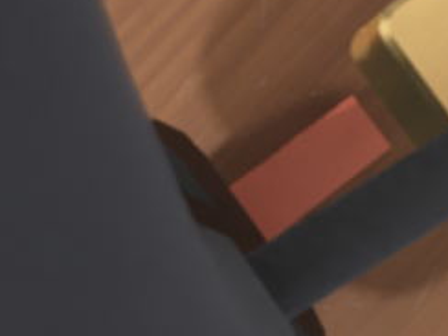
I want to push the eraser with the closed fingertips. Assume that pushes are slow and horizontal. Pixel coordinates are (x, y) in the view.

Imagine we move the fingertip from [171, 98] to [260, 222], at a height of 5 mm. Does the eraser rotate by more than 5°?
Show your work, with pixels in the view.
In the view, it goes mostly down.
The center of mass is at [307, 168].
The push's line passes left of the center of mass.
Pushing down, left of the center of mass, turns it counterclockwise.
Answer: Yes.
